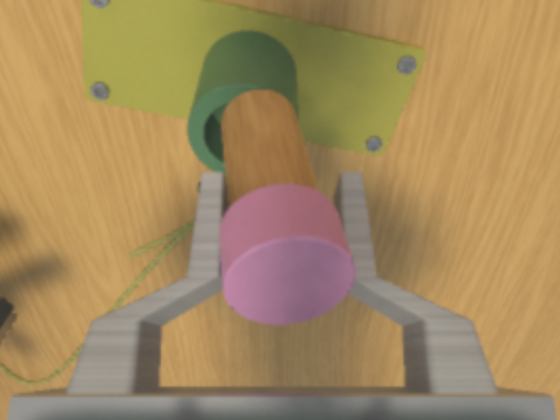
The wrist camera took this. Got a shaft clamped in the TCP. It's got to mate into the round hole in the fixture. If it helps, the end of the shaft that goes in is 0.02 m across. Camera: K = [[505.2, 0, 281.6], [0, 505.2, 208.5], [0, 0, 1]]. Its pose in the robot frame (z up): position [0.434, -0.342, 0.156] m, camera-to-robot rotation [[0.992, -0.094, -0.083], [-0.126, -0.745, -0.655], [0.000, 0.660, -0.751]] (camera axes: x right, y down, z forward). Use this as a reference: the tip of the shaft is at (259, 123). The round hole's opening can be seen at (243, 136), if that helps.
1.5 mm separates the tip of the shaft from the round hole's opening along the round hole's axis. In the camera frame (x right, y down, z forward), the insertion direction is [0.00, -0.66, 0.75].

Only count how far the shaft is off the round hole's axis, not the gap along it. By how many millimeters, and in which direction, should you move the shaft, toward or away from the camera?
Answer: 5.5 mm away from the camera

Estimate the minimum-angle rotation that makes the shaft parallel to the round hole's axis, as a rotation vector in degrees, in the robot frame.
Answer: [-1, -8, 0]

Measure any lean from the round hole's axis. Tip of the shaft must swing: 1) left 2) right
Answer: 2

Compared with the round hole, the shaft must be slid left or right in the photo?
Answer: Left

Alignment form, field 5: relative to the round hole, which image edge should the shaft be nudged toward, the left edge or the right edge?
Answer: Left edge

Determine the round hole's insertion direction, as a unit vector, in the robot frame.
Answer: [0.00, 0.00, -1.00]

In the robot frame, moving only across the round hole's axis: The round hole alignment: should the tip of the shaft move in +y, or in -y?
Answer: -y
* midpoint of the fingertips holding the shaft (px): (282, 185)
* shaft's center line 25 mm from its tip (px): (270, 181)
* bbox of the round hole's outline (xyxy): [203, 100, 283, 168]
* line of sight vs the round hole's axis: 33°
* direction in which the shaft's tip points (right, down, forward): [-0.14, -0.66, 0.74]
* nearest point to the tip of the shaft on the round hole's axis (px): (243, 139)
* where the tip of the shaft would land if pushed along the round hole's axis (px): (259, 120)
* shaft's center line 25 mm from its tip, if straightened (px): (255, 181)
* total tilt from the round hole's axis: 8°
